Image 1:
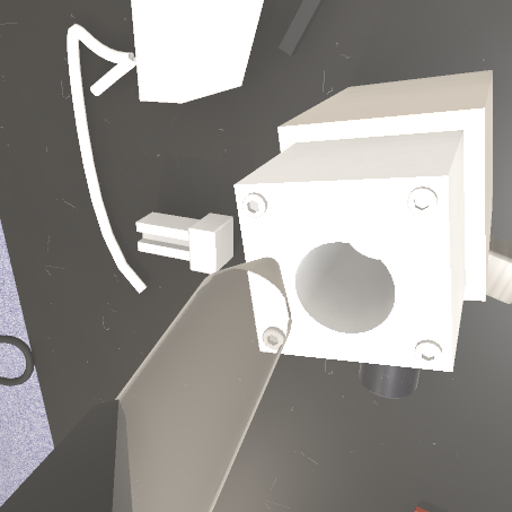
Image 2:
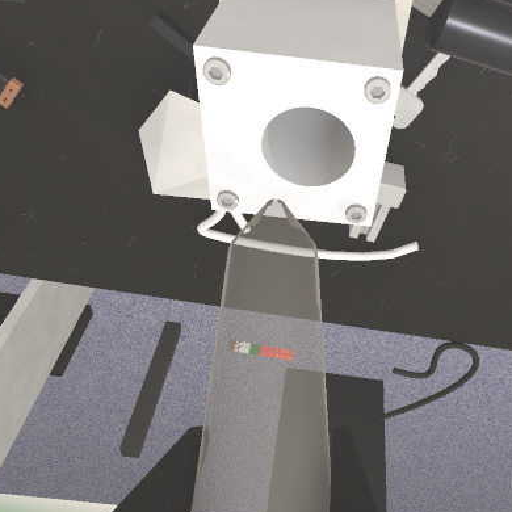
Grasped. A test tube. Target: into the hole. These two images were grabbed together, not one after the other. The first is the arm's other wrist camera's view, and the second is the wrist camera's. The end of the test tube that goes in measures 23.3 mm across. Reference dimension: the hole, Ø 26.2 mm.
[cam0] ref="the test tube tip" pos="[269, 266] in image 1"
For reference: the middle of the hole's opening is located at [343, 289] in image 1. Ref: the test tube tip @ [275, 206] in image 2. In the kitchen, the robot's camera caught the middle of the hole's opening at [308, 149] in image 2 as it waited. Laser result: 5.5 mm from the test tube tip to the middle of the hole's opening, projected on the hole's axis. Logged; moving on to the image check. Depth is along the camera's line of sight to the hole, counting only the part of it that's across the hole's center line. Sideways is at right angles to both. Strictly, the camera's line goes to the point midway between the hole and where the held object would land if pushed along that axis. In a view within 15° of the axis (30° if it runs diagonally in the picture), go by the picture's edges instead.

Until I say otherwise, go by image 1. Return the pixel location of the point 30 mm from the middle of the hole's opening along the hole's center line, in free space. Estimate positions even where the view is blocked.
[309, 349]
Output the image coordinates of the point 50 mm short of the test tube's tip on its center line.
[191, 400]
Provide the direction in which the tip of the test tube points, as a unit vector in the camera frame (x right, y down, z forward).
[0.36, -0.47, 0.81]
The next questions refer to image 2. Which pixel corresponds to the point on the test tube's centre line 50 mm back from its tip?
[269, 350]
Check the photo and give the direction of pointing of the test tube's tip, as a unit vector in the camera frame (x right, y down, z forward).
[-0.08, -0.67, 0.74]
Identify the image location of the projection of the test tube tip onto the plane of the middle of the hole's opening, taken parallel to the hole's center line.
[278, 194]
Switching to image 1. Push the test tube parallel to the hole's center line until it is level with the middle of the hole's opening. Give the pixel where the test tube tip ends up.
[276, 258]
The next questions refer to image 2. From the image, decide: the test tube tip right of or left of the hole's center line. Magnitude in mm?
left, 6.2 mm
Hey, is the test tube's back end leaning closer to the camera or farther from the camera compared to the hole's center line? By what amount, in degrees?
closer, 4°
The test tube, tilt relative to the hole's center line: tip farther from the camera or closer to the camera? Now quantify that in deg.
farther, 4°
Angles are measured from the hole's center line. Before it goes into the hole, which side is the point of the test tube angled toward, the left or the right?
It's angled toward the left.
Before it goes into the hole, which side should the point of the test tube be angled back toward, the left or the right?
It should be angled back toward the right.
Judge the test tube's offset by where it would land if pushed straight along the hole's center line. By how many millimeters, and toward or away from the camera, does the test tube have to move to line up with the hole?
18.2 mm toward the camera.
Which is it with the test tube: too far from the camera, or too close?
Too far from the camera, 18.2 mm.
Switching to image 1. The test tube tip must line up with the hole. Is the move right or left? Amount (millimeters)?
right, 18.8 mm
